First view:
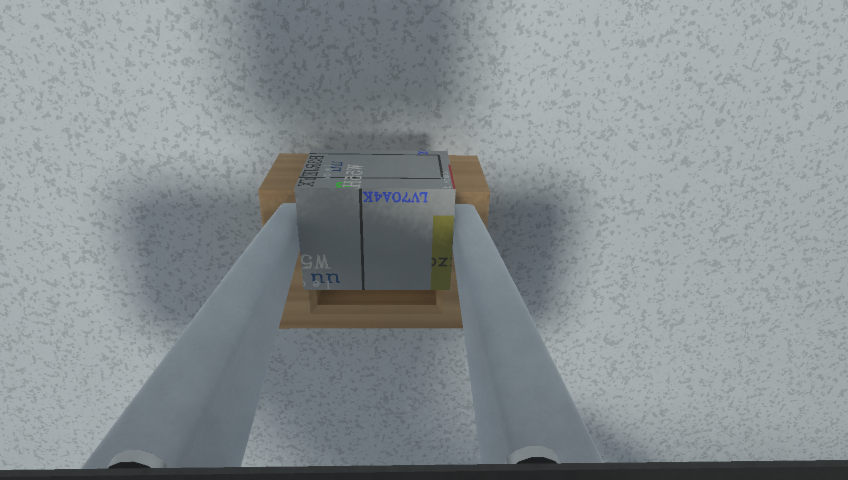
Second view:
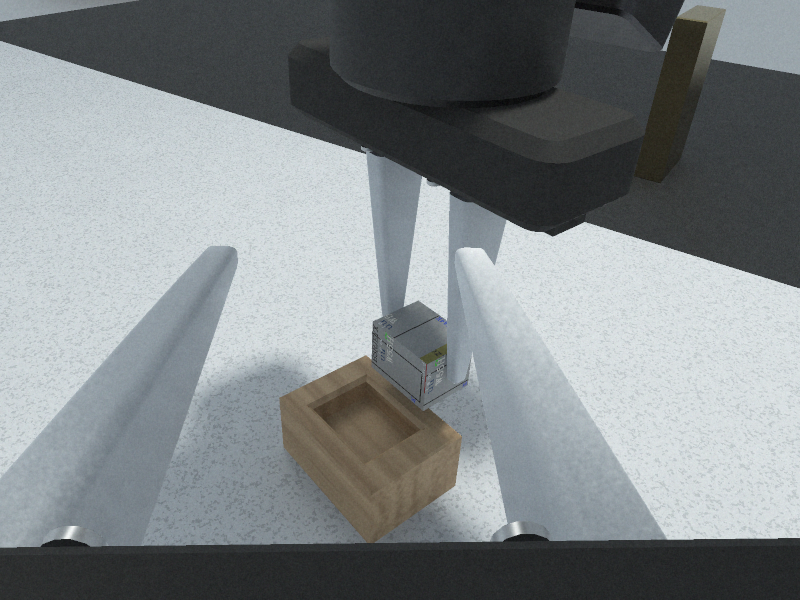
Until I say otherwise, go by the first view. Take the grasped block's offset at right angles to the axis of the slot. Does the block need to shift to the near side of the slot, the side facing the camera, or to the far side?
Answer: far
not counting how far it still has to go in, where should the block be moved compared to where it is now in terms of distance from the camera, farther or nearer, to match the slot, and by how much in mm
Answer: farther, 27.4 mm
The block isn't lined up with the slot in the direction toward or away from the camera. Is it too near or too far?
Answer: Too near
